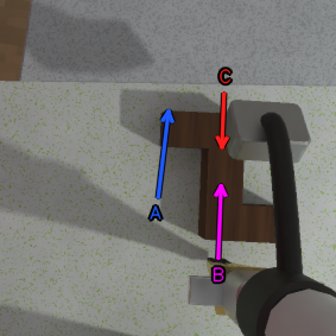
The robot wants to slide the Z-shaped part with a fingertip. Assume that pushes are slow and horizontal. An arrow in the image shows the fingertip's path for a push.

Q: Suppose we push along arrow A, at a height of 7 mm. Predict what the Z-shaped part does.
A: It slides, and turns clockwise by about 20° (seen from above).
